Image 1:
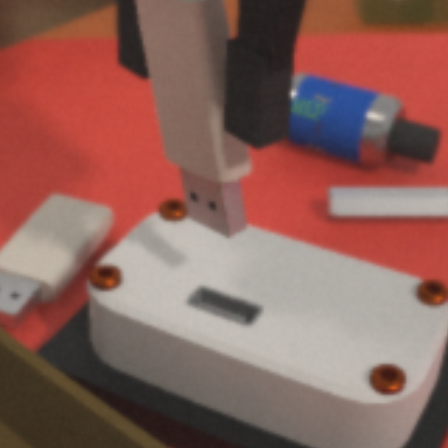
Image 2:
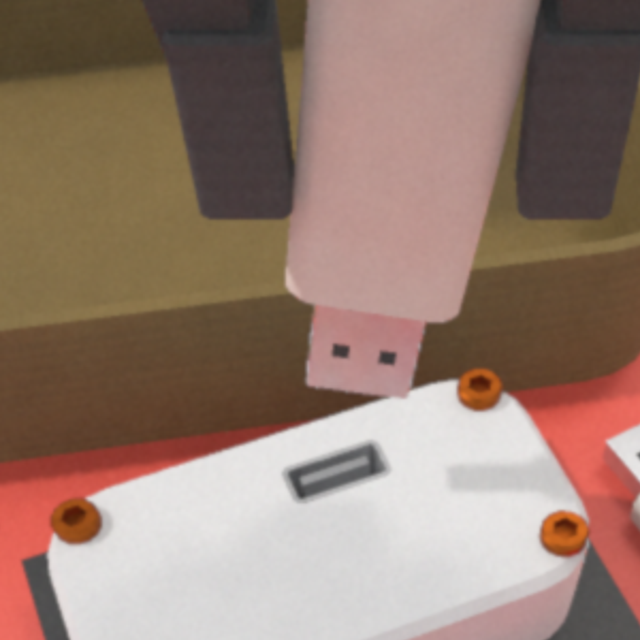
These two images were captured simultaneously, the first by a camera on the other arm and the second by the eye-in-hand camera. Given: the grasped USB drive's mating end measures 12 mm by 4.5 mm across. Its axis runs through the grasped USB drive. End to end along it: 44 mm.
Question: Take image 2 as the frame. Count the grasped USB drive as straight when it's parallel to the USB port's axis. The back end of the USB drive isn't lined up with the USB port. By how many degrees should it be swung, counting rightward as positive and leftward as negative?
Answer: -10.8°
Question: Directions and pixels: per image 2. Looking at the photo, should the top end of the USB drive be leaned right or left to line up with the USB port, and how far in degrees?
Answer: Left, 10.8°
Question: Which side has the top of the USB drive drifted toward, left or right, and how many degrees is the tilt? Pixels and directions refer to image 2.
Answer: Right, 10.8°
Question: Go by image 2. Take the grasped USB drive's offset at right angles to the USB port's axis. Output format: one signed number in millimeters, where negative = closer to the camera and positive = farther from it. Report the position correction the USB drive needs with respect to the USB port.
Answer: 1
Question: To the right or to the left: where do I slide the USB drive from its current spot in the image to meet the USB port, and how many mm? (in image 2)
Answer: To the left, 4 mm
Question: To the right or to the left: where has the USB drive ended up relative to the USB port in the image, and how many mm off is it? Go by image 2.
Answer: To the right, 4 mm
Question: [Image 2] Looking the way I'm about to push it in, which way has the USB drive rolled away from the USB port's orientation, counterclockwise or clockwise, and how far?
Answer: Clockwise, 22.7°.
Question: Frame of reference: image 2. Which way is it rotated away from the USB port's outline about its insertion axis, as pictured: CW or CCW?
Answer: CW
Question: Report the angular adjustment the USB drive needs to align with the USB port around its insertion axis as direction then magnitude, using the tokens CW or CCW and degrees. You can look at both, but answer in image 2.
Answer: CCW 22.7
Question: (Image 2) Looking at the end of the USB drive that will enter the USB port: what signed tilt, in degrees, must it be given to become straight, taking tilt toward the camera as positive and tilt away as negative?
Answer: -3.4°
